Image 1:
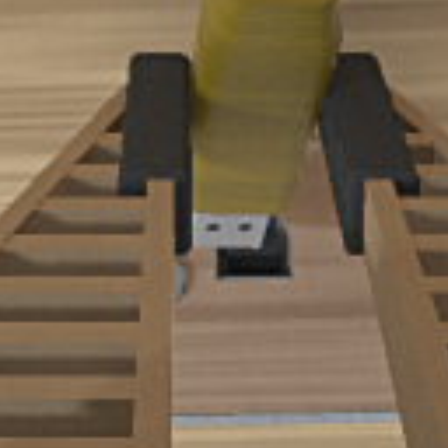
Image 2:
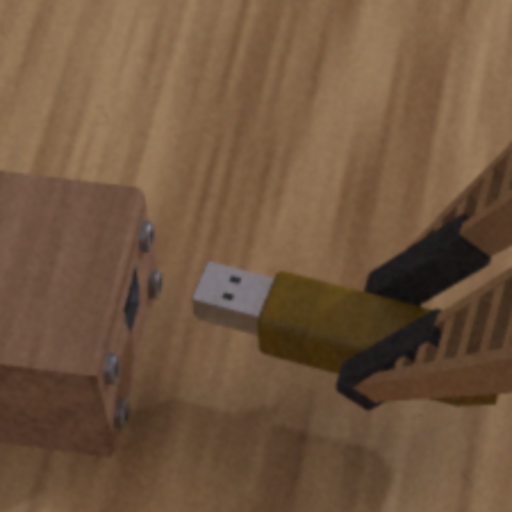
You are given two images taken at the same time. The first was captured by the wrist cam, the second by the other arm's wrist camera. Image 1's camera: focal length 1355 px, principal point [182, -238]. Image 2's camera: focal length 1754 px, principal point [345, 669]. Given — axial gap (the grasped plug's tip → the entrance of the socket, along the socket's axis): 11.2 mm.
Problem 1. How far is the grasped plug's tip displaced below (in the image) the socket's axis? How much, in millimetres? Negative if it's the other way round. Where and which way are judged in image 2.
-3.0

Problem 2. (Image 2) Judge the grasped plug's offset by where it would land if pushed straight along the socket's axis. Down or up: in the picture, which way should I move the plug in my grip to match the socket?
down

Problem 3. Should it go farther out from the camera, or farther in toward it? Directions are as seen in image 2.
Farther in toward the camera, 0.8 mm.

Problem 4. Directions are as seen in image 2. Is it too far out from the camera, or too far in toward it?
Too far out from the camera, 0.8 mm.

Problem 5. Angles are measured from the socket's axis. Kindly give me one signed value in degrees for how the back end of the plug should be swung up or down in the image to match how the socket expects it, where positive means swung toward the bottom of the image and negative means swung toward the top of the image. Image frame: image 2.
-7°

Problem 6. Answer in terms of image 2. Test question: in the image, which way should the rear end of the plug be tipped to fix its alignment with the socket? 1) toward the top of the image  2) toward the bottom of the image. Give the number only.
1

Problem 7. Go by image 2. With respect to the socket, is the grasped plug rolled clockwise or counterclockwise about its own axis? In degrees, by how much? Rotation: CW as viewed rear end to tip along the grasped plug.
0°

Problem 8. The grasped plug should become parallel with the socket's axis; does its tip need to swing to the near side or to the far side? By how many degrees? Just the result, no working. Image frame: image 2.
5° to the near side

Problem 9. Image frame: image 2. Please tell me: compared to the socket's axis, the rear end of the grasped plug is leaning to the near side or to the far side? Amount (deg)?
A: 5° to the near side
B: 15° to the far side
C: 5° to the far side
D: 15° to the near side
A

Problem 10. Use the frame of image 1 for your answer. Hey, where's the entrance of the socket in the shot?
[252, 243]

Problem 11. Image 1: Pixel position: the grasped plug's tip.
[223, 216]

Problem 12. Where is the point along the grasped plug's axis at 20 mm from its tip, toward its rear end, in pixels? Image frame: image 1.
[242, 137]

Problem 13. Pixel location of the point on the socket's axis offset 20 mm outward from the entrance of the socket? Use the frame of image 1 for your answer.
[245, 174]

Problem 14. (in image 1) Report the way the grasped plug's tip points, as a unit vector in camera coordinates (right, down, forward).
[-0.07, 0.66, 0.75]

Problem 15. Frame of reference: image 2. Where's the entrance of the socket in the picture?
[132, 302]

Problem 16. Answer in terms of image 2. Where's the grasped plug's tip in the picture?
[200, 293]

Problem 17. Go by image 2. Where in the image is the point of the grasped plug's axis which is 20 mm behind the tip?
[314, 323]

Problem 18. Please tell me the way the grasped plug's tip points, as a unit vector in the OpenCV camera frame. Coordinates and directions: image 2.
[-0.95, -0.28, 0.13]

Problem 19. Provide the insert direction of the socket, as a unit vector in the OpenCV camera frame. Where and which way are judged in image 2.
[-0.99, -0.14, 0.08]

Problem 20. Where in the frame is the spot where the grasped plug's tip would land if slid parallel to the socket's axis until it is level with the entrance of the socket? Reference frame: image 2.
[135, 285]

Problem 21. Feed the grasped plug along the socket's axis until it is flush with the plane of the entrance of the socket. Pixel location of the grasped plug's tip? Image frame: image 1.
[229, 253]
